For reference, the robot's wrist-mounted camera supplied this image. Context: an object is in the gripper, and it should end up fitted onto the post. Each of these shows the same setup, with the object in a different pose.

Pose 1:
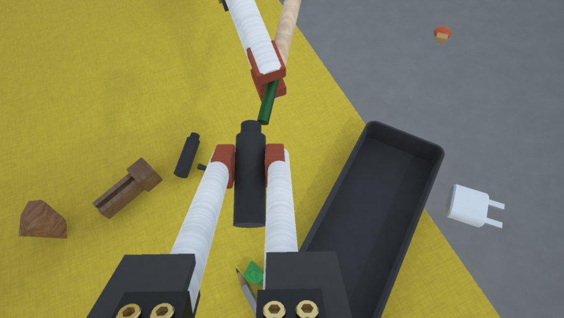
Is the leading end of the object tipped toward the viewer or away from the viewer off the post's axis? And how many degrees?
3.4 degrees away

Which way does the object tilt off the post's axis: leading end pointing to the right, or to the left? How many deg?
12.3 degrees left

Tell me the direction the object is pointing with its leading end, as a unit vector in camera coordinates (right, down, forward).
[-0.02, -0.94, 0.34]

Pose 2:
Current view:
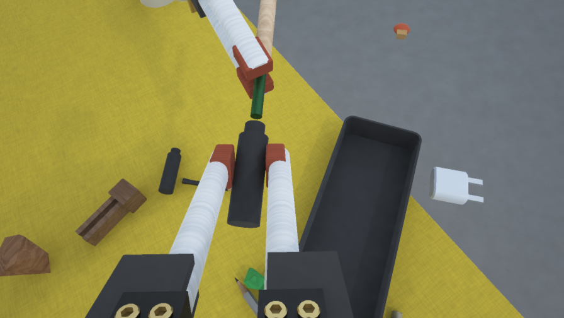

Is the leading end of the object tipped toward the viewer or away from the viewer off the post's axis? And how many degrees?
0.3 degrees away

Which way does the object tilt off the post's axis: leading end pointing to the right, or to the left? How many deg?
0.6 degrees right

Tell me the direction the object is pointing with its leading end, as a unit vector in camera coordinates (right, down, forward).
[0.08, -0.92, 0.38]
